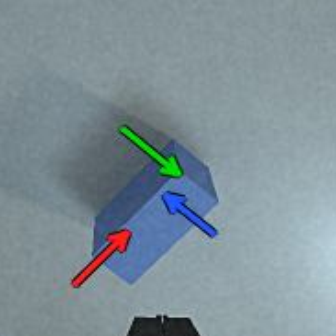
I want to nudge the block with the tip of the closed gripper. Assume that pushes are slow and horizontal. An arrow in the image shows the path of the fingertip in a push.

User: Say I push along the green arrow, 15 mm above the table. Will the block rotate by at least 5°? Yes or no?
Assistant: Yes
